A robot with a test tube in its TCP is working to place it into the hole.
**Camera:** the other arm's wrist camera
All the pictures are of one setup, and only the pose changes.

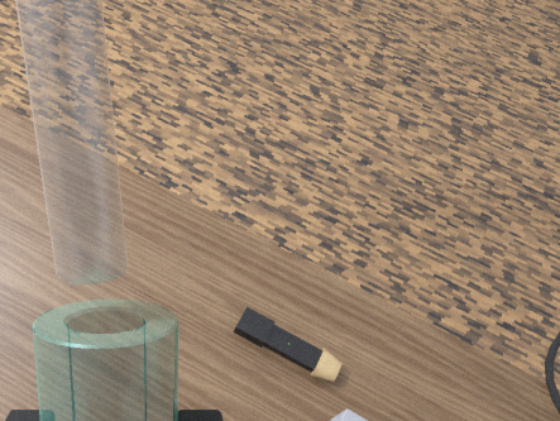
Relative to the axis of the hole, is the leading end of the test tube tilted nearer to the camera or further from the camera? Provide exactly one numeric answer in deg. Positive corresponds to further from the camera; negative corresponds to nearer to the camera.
2
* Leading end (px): [92, 274]

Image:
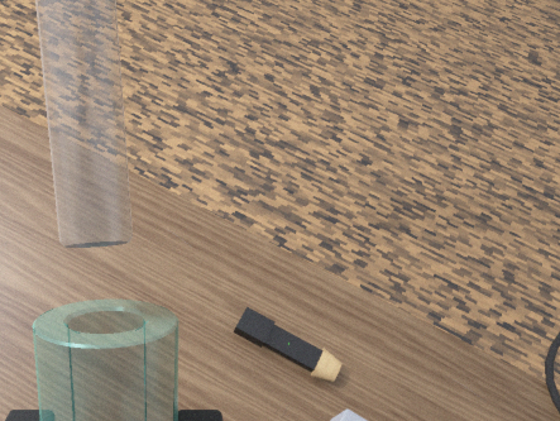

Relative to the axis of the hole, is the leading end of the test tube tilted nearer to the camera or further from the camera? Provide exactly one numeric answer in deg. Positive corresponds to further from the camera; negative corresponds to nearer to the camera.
-6
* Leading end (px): [97, 244]

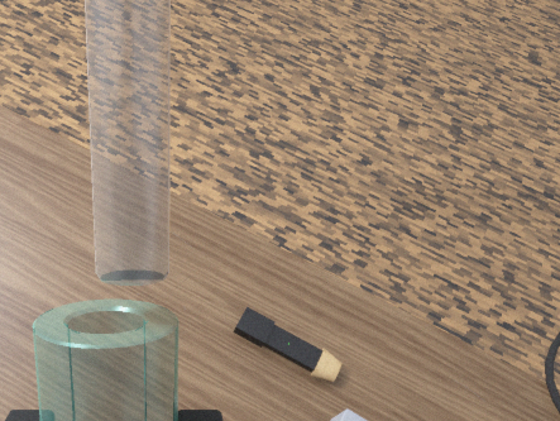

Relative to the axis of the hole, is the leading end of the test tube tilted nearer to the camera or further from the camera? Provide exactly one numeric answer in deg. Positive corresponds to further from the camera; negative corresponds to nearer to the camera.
0
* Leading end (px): [132, 277]

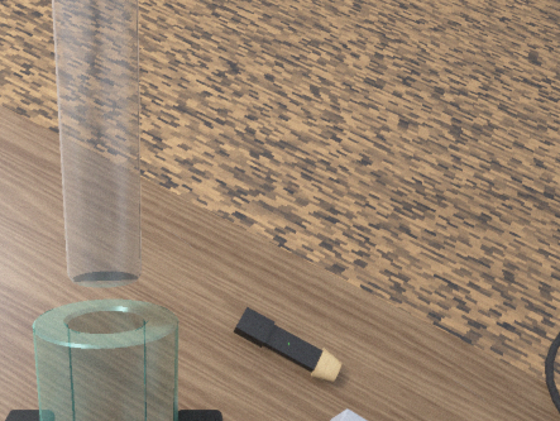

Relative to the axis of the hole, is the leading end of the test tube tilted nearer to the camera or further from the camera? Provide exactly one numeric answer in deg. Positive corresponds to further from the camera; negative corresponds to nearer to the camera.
0
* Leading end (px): [105, 278]

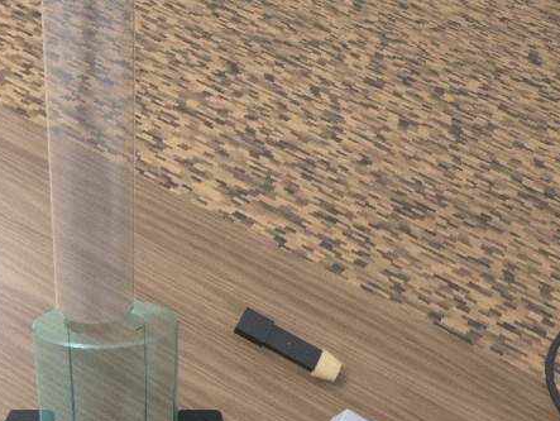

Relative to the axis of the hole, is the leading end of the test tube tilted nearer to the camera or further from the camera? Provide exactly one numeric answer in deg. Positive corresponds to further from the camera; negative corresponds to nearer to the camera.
2
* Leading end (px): [95, 310]

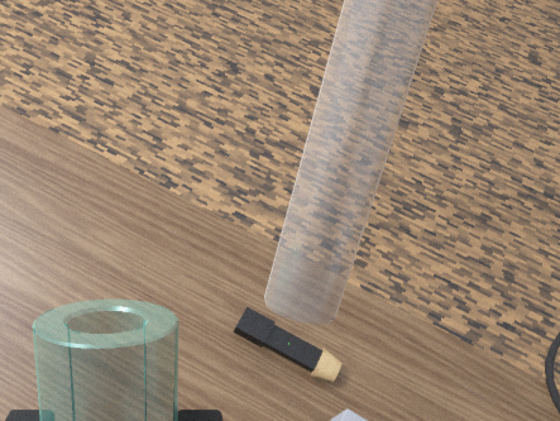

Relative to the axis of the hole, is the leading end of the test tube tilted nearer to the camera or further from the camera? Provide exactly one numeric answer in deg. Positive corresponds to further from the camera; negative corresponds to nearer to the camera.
1
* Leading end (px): [297, 312]

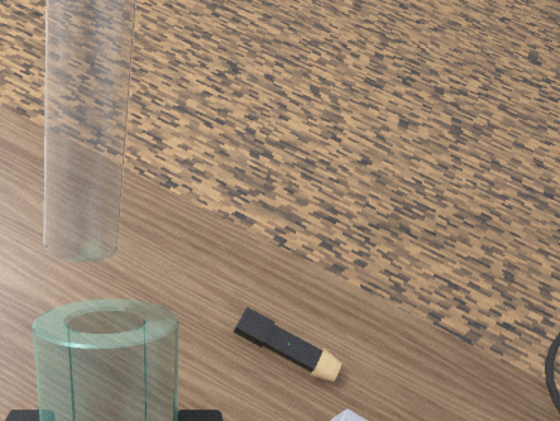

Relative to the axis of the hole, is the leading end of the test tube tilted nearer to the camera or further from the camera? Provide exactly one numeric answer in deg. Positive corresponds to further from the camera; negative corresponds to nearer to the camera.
9
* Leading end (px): [81, 249]

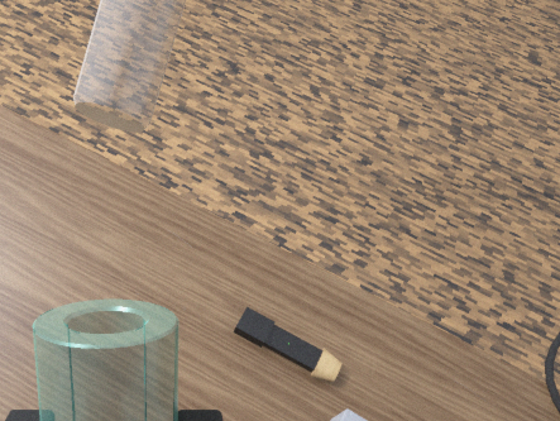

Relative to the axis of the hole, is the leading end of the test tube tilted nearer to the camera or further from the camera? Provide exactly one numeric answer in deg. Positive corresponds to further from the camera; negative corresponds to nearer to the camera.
-12
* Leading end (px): [110, 117]
